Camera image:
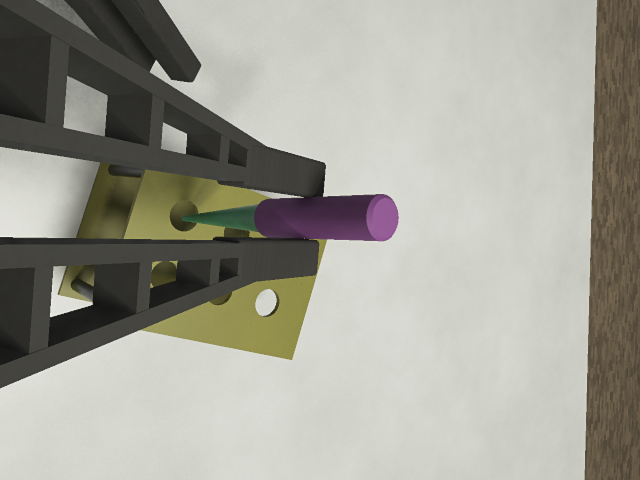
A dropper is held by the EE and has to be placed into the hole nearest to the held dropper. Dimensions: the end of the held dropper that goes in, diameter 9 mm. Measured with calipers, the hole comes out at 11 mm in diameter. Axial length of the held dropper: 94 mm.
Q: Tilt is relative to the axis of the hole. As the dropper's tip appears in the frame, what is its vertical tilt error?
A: Tip tilted down
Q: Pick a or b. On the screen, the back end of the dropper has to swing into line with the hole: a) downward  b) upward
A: a
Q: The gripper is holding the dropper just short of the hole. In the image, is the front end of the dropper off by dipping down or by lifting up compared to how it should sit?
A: down
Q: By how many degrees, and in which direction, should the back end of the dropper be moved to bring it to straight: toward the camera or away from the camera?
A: 5°, toward the camera
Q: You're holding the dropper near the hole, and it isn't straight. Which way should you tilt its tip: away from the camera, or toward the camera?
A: away
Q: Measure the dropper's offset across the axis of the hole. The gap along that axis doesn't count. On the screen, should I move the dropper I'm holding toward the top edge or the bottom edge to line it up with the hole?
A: top
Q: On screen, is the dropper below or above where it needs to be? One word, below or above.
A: below
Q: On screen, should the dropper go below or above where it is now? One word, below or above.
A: above
